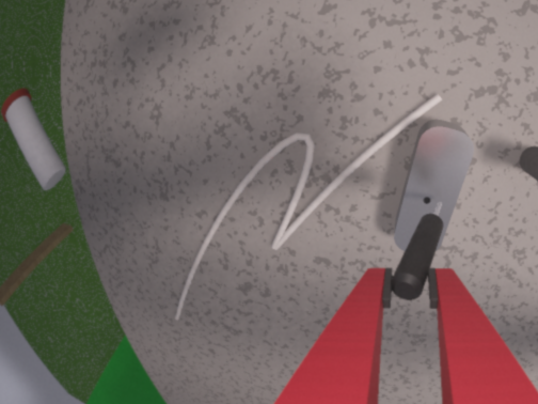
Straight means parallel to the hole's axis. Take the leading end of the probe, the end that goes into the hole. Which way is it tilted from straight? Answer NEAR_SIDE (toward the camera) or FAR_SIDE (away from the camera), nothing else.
FAR_SIDE
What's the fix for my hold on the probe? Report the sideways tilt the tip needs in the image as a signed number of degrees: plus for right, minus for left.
-12°
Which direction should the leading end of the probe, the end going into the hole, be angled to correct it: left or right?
left
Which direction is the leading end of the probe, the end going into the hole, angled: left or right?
right
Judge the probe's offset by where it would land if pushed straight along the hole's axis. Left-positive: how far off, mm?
-7 mm
